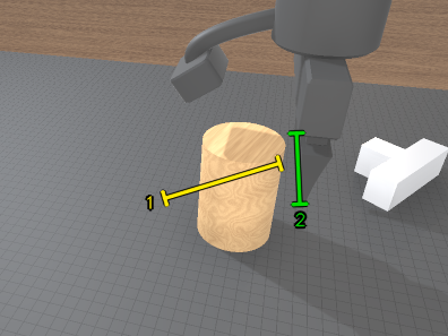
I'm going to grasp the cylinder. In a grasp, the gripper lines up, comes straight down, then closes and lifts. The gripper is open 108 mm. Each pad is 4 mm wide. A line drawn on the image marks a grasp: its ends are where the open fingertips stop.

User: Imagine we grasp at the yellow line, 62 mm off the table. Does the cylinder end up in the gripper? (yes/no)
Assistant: yes
